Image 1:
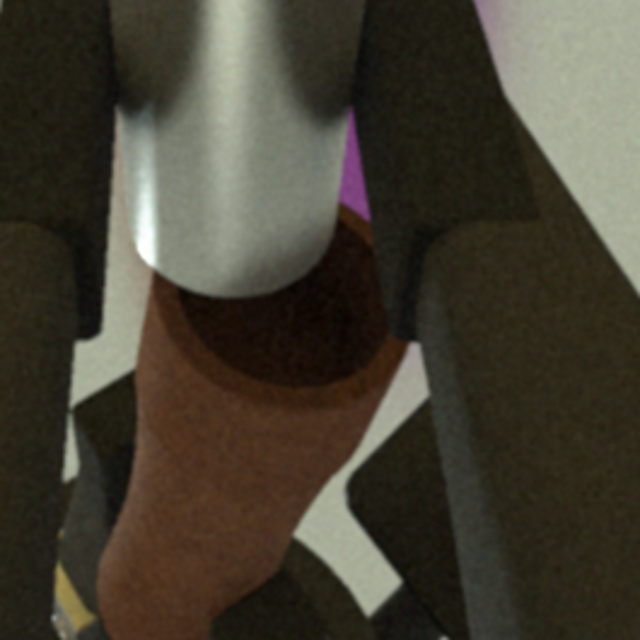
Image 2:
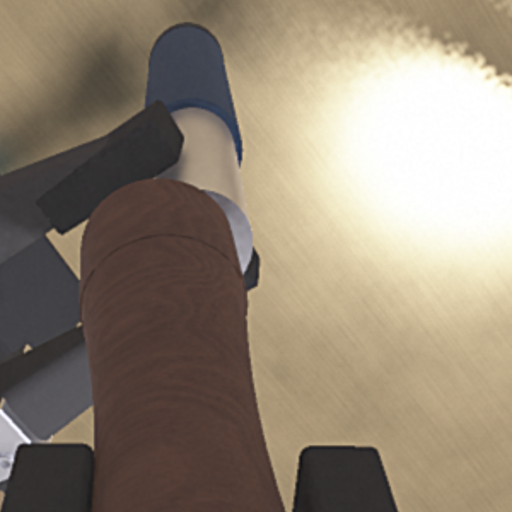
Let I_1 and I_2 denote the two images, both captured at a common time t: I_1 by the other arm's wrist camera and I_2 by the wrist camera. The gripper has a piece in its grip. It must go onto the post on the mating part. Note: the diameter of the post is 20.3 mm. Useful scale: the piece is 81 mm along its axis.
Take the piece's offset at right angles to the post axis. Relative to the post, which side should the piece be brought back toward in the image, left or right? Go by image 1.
Left
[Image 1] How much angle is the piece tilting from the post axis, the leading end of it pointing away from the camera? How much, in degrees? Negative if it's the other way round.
1
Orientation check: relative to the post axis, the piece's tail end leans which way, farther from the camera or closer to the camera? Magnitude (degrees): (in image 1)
closer, 1°
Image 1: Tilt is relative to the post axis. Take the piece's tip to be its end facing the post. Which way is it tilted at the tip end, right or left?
right
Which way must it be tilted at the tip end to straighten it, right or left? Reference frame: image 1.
left
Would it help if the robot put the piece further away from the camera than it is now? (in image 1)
Yes
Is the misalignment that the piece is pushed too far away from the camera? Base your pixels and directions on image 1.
No
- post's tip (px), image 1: (230, 206)
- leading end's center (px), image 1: (284, 286)
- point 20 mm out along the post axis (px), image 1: (227, 314)
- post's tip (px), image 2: (195, 246)
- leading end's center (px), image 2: (157, 251)
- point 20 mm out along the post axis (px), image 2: (198, 294)
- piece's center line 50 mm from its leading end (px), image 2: (178, 446)
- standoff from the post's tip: 7.0 mm
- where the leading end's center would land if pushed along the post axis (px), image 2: (157, 236)
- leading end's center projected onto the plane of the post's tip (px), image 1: (288, 246)
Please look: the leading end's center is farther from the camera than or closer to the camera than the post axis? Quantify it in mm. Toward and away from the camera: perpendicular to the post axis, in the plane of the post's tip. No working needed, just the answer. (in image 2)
closer, 2.0 mm
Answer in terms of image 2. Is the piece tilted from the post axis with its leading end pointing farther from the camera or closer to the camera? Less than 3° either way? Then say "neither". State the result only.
closer
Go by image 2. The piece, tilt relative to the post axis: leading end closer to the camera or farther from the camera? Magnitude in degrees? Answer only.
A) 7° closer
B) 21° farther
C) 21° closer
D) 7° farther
A
